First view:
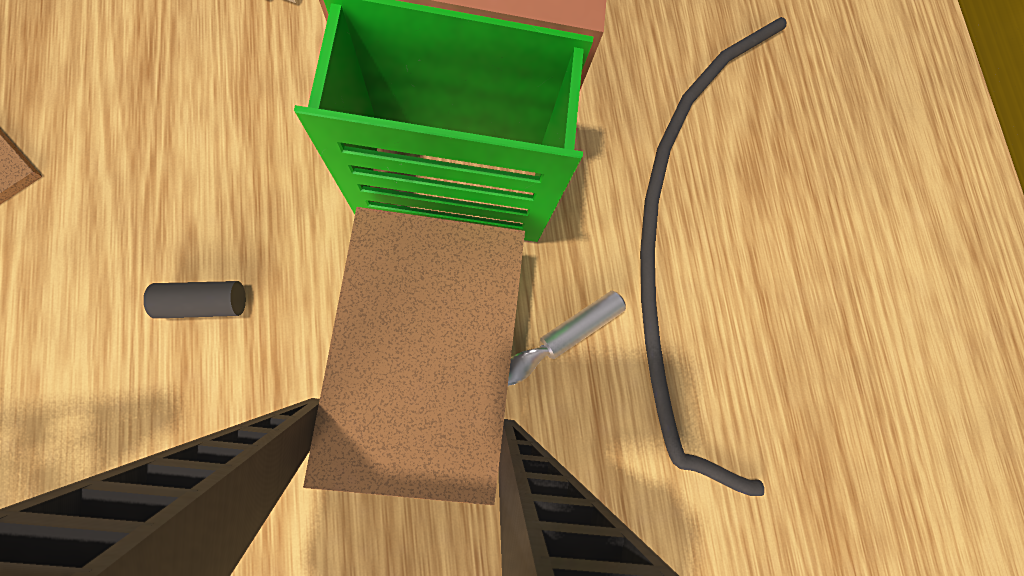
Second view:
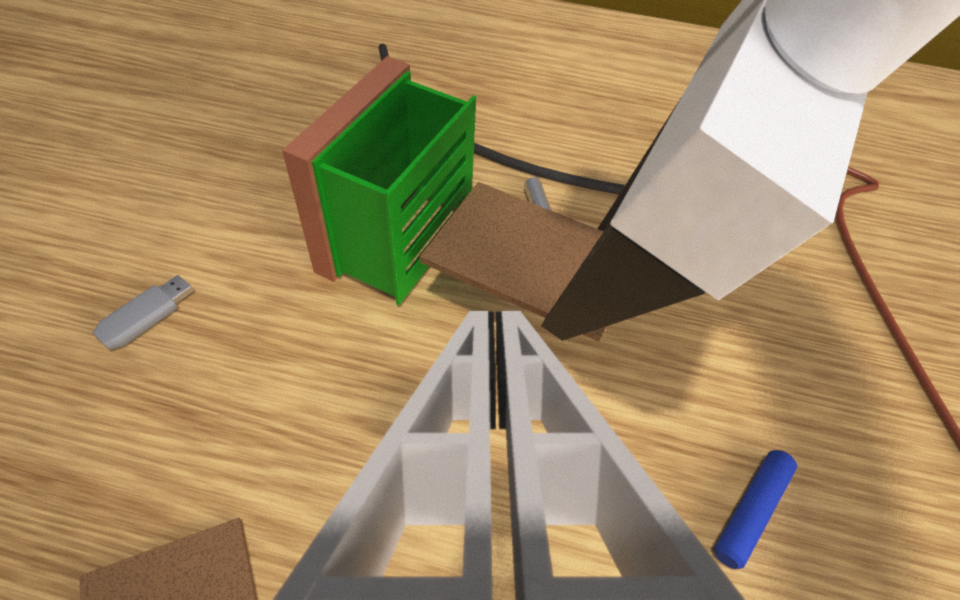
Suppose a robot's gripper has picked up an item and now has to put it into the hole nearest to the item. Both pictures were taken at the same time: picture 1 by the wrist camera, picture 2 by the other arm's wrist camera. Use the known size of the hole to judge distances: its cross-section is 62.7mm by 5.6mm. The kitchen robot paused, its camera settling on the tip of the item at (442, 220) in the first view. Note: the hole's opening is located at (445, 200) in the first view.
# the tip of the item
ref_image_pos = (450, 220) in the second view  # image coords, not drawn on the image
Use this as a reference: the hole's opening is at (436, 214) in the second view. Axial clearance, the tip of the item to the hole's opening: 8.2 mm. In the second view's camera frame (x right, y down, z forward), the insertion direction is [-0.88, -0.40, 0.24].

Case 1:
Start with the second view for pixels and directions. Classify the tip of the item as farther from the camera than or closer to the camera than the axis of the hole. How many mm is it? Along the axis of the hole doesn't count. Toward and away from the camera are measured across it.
0 mm
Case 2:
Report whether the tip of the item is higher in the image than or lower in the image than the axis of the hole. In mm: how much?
0 mm
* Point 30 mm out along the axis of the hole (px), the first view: (433, 277)
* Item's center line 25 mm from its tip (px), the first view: (432, 286)
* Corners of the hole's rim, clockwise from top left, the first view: (359, 184), (528, 210), (526, 215), (361, 190)
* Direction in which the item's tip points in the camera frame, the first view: [0.11, -0.97, 0.21]
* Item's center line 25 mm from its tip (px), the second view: (492, 237)
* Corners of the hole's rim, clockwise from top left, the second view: (465, 175), (465, 182), (405, 257), (404, 249)
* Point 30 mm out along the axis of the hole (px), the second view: (487, 235)
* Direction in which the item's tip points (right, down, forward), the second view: [-0.89, -0.40, 0.24]
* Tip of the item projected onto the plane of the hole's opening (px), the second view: (436, 214)
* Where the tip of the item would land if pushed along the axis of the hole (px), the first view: (445, 200)
